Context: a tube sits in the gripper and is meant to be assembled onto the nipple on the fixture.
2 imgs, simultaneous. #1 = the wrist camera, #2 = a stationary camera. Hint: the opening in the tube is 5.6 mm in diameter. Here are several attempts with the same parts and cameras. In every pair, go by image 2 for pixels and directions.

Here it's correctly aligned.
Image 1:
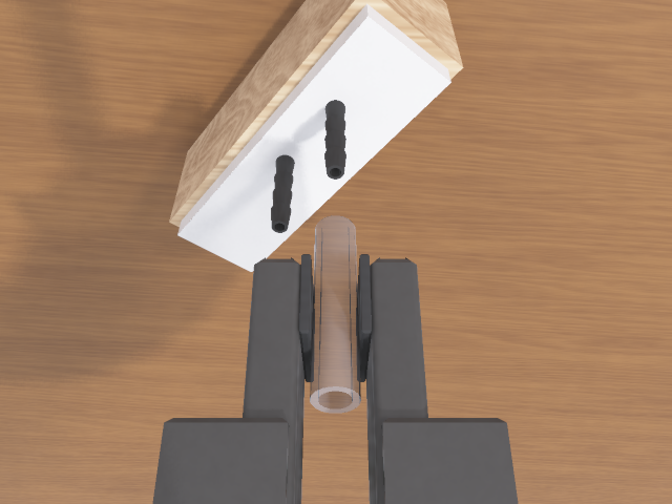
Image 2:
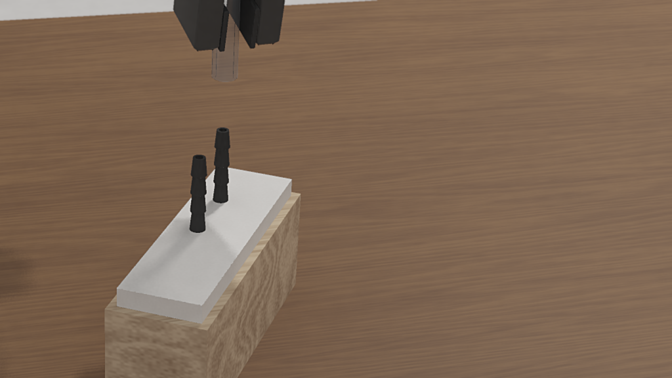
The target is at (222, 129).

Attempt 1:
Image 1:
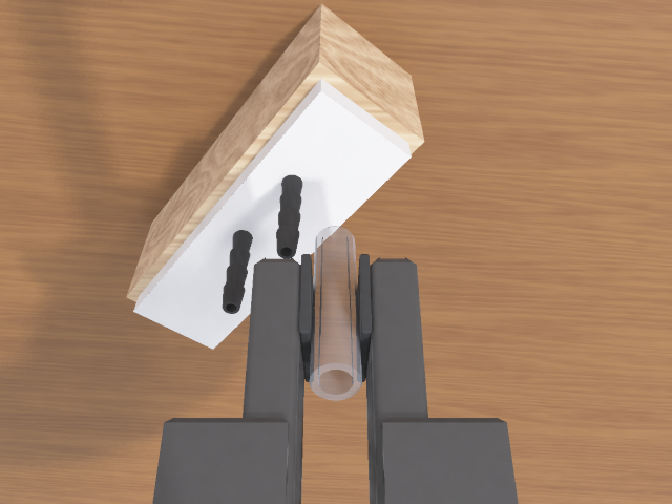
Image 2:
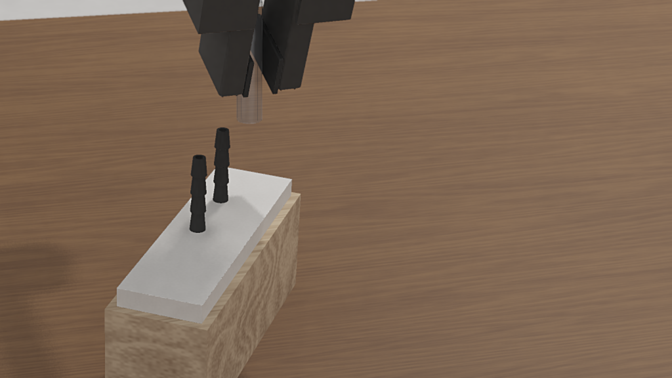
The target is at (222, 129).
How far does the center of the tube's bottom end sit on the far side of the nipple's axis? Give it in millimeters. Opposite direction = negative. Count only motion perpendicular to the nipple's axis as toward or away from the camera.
+6.8
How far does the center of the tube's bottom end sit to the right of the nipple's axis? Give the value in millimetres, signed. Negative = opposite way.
+8.5
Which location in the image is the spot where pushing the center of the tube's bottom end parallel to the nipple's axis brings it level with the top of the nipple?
(249, 122)
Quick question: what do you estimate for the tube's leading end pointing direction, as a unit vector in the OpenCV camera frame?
[-0.02, 0.94, 0.35]

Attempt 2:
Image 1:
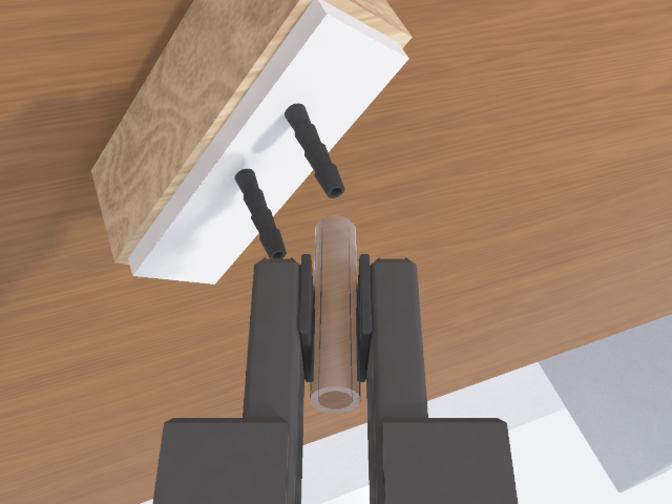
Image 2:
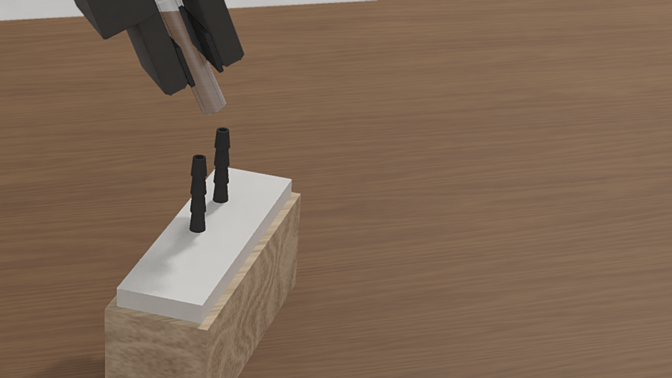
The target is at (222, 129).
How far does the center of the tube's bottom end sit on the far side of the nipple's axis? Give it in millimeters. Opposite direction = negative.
-2.1
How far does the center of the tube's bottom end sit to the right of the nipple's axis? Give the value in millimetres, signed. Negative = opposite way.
-2.9
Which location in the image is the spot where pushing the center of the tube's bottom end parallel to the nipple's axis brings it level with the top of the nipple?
(213, 132)
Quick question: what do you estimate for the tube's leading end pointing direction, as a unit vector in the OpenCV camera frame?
[0.36, 0.84, 0.40]

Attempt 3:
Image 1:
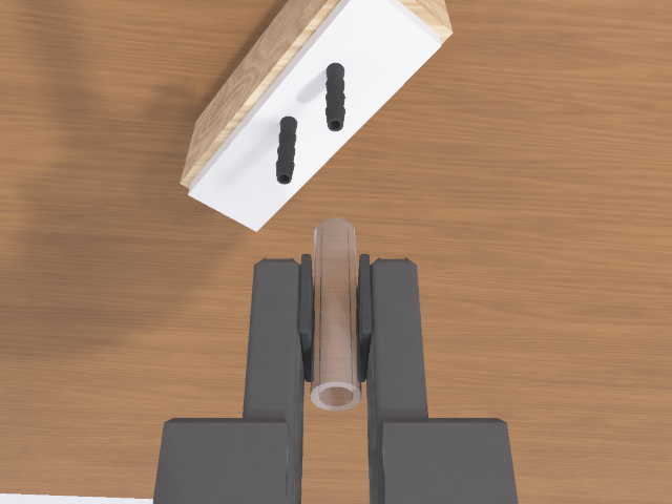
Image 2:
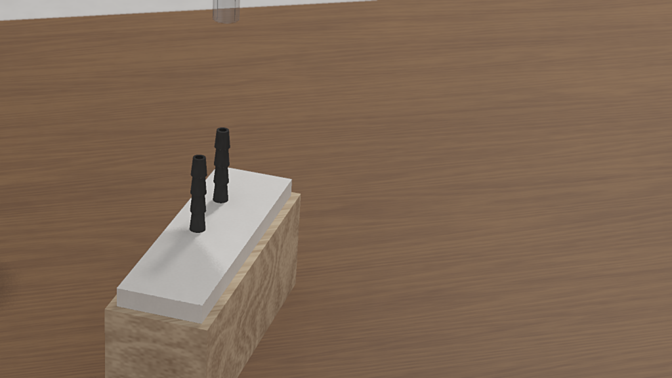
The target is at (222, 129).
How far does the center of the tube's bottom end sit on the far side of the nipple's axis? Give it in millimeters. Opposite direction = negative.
0.0
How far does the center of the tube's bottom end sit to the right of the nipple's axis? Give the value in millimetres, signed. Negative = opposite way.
-0.1
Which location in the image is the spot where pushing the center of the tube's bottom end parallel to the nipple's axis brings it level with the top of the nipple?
(222, 129)
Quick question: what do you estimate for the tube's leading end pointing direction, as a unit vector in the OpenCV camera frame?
[-0.05, 0.91, 0.41]

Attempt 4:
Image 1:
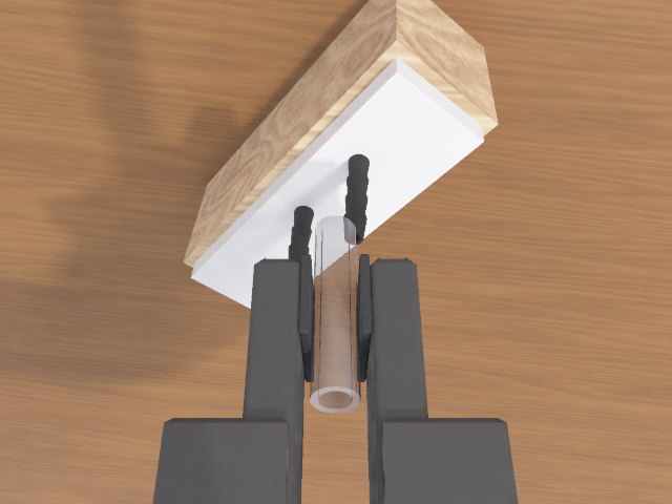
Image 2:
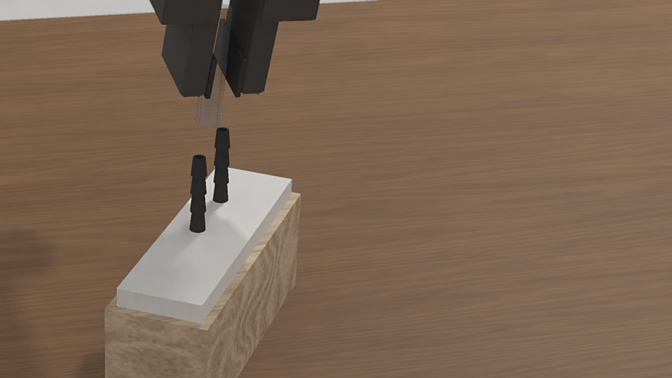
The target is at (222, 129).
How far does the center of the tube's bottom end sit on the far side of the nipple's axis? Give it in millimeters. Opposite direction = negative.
+1.9
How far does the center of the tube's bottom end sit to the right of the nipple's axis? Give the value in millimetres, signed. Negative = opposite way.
-4.8
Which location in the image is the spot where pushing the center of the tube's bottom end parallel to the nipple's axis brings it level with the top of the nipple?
(208, 126)
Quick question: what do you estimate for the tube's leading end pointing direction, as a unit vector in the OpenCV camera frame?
[-0.12, 0.90, 0.42]

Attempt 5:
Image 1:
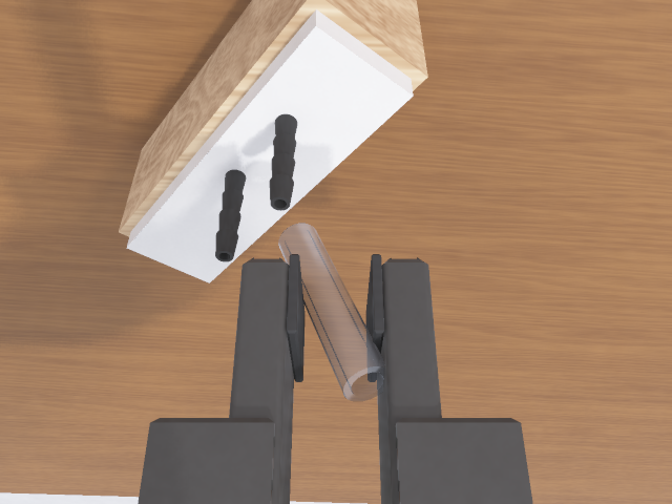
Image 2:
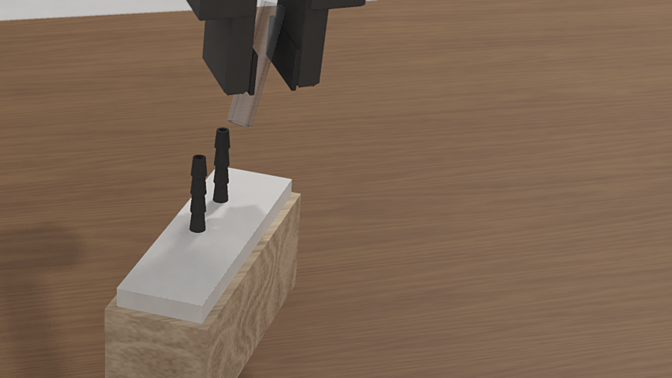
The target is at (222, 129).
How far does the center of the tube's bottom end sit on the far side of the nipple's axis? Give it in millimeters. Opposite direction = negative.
-4.2
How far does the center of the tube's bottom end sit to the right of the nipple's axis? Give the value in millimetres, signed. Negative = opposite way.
+5.3
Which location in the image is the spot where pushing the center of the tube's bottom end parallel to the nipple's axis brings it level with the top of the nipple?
(239, 136)
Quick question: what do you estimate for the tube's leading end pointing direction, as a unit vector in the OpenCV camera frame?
[-0.28, 0.95, 0.15]
